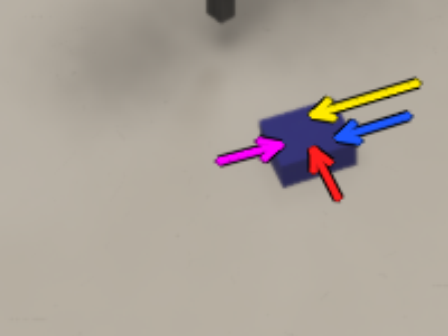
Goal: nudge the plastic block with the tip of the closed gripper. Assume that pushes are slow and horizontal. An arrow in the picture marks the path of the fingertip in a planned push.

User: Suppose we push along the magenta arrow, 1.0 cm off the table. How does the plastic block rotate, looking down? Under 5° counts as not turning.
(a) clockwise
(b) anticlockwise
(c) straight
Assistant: c
